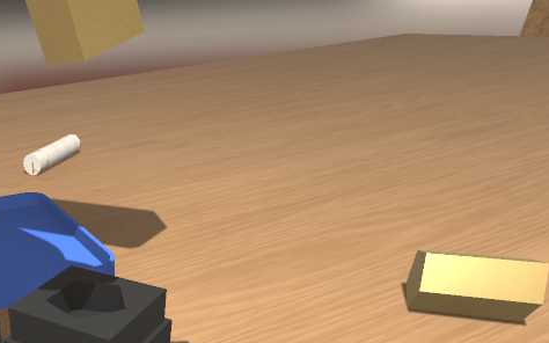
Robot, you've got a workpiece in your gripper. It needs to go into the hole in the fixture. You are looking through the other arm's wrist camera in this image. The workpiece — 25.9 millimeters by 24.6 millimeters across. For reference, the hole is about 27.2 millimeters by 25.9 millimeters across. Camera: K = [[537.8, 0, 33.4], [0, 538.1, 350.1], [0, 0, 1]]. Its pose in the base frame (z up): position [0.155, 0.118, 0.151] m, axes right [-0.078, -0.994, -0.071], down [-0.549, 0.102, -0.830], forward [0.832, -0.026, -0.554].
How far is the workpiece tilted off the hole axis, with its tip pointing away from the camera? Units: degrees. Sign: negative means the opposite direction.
6
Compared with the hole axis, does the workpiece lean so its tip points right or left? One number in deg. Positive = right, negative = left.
17
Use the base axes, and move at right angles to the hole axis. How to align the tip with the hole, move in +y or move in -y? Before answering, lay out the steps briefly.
Move right ≈ -3.5 mm, along [-0.16, -0.99, 0.00]
Move away from the camera ≈ 2.3 mm, along [0.99, -0.16, 0.00]
y: -3.5 × -0.99 + 2.3 × -0.16 = 3.1 mm
Answer: +y
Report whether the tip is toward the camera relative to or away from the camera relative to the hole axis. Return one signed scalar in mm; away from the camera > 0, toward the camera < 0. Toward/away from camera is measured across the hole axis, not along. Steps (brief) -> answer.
Tip at x=97, y=44, hole at x=87, y=298
Gap along the axis ≈ 74.6 mm
Pushed straight in, it lands at x=98, y=301
Its miss has a component of 3.3 px toward the camera
Scale that way ≈ 1.43 px/mm
Offset = 3.3 / 1.43 = 2.3 mm
Answer: -2.3
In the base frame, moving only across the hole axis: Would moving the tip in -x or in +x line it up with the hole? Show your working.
Move right ≈ -3.5 mm, along [-0.16, -0.99, 0.00]
Move away from the camera ≈ 2.3 mm, along [0.99, -0.16, 0.00]
x: -3.5 × -0.16 + 2.3 × 0.99 = 2.8 mm
Answer: +x
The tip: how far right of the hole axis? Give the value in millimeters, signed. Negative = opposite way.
3.5
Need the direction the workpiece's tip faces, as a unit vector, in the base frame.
[0.04, -0.30, -0.95]
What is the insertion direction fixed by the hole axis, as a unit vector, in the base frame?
[0.00, 0.00, -1.00]
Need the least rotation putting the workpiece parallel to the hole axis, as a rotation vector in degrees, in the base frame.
[18, 3, 0]
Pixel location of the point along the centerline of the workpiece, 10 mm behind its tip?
x=85, y=1
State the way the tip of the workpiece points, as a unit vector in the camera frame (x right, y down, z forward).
[0.36, 0.74, 0.57]
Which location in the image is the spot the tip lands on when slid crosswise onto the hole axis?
x=83, y=45
